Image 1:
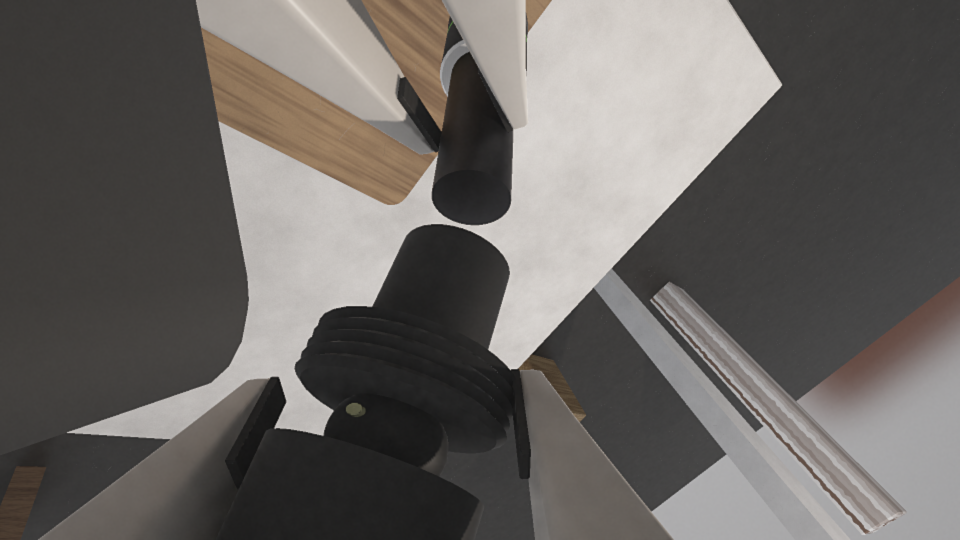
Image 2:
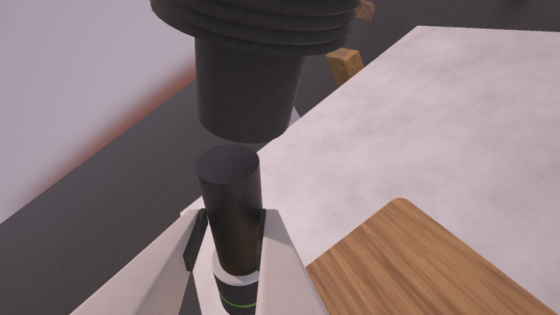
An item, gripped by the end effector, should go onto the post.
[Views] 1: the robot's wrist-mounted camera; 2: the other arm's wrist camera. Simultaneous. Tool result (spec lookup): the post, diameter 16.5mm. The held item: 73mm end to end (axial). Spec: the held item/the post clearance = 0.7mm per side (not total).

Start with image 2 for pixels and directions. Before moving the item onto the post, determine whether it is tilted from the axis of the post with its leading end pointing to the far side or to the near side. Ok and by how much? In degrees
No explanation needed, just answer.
7 degrees to the far side
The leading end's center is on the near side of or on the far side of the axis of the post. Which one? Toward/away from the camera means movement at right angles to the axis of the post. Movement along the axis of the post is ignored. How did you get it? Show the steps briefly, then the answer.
Image 2: leading end at (244, 114), post at (227, 162)
Image 1: leading end at (456, 261), post at (471, 199)
Let g be the gap along the axis, d the offset away from image 2's camera, and s the offset to the right in image 2
s ≈ 5.8 mm
In image 2 it looks 11.1 mm out along the axis: 0.79 g + 0.61 d - 0.03 s = 11.1
In image 1 it looks -1.8 mm across the axis (right is positive): 0.62 d - 0.78 s = -1.8
Solving: g = 10.9 mm, d = 4.4 mm
So: far side
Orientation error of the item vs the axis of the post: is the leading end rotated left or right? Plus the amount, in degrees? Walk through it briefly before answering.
Leading end at (244, 114)
20 mm back along its center line: (253, 32)
If it were straight, that would be at (236, 27)
The difference has a component of 16.1 px right
At about 4.94 px/mm, that's 16.1 / 4.94 = 3.3 mm
Its rear end leans asin(3.3 / 20) = 9° that way, so its leading end points left
So: 9 degrees left
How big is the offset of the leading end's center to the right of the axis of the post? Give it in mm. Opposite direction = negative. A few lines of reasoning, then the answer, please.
Leading end at (244, 114), post at (227, 162)
Gap along the axis ≈ 10.9 mm
Pushed straight on, it lands at (248, 149)
Its miss has a component of 21.8 px right
Scale that way ≈ 3.79 px/mm
Offset = 21.8 / 3.79 = 5.8 mm
So: 5.8
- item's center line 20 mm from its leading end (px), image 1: (423, 347)
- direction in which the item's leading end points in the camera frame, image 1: [0.27, -0.79, 0.56]
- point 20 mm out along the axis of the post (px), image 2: (215, 89)
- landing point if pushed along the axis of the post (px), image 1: (460, 220)
